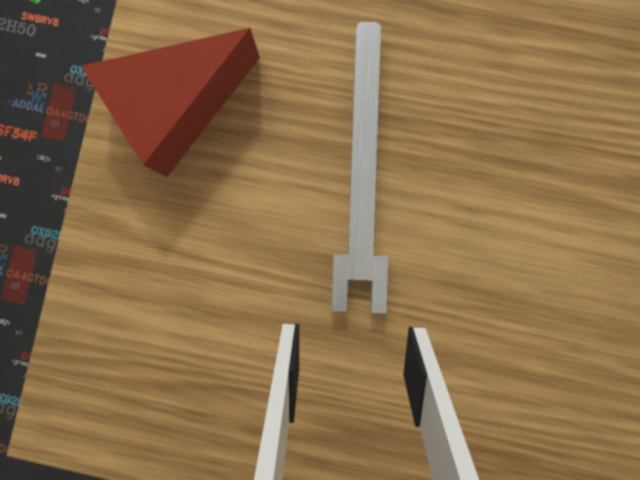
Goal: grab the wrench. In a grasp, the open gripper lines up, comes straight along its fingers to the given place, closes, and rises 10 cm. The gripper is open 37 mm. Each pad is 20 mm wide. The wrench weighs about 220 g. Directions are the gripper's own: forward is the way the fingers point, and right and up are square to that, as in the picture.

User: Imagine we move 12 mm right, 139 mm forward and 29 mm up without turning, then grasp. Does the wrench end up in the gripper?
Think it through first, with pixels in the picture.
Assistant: Open fingertips: [334, 172] and [394, 174]
Their height above the table: 10 mm
Way in: clear.
The fingers overlap it by 4 mm from their tips.
Width at the pads: 14 mm
Once gripped, the pads press on it head-on.
Weight: about 220 g
Center of mass: [362, 179]
The pads can hold that.
Answer: Yes.
